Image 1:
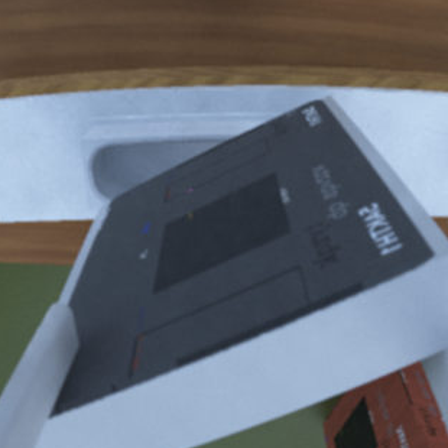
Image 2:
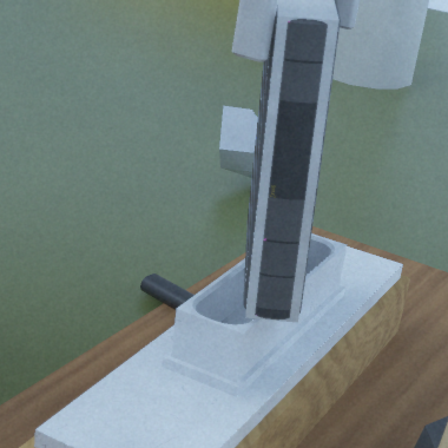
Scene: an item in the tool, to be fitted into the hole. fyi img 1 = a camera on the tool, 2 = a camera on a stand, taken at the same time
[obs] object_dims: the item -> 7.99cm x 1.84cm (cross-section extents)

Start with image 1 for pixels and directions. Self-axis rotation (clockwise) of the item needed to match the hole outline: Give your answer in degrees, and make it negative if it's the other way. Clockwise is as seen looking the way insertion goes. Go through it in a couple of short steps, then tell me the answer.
Across its leading end, its midline runs from (114, 227) to (342, 118)
Matched to the hole, that would run from (96, 177) to (350, 171)
So it's rolled about 26° counterclockwise
=> +26
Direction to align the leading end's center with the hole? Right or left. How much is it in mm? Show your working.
Leading end at (223, 173), hole at (216, 172)
Gap along the axis ≈ 5.5 mm
Pushed straight in, it lands at (224, 167)
Its miss has a component of 7.3 px right
Scale that way ≈ 3.18 px/mm
Offset = 7.3 / 3.18 = 2.3 mm
=> left, 2.3 mm
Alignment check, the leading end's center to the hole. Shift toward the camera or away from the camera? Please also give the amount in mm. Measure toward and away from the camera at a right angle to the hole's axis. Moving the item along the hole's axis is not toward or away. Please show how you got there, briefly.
Image 1: leading end at (223, 173), hole at (216, 172)
Image 2: leading end at (271, 263), hole at (268, 274)
Let g be the gap along the axis, d the offset away from image 1's camera, and s the offset to the right in image 1
s ≈ 2.3 mm
In image 1 it looks 0.0 mm out along the axis: 0.33 g + 0.94 d - 0.02 s = 0.0
In image 2 it looks 3.7 mm out along the axis: 0.9 g + 0.21 d - 0.39 s = 3.7
Solving: g = 5.6 mm, d = -1.9 mm
=> away, 1.9 mm
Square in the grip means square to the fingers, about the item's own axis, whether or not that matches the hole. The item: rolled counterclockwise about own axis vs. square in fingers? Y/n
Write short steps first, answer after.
Across its leading end, its midline runs from (114, 227) to (342, 118)
Square in the fingers, that would run from (96, 177) to (350, 171)
So it's rolled about 26° counterclockwise
=> yes
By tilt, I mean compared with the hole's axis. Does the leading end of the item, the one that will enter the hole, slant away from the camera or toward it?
toward
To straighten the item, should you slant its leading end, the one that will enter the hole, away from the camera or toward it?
away
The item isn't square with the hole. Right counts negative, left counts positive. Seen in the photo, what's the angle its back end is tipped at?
-2°
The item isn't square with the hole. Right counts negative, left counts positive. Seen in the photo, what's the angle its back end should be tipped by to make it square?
2°
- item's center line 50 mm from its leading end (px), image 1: (225, 254)
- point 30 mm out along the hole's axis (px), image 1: (212, 209)
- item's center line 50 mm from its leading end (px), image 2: (288, 125)
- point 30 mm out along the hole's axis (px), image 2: (281, 194)
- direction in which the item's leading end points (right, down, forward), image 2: [-0.05, 0.88, 0.47]
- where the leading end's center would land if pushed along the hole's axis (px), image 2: (269, 278)
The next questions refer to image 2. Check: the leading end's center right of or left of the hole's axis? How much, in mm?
right, 0.5 mm
